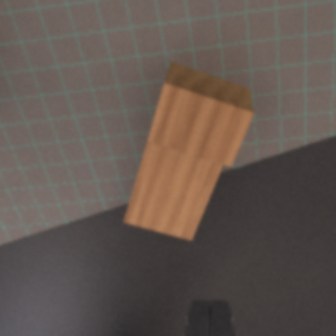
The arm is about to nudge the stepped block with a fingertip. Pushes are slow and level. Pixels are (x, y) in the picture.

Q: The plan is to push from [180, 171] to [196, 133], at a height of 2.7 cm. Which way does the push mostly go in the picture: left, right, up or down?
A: up

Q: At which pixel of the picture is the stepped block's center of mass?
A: [188, 146]

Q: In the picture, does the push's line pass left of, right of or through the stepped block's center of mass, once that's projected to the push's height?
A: Through it

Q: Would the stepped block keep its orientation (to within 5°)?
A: Yes
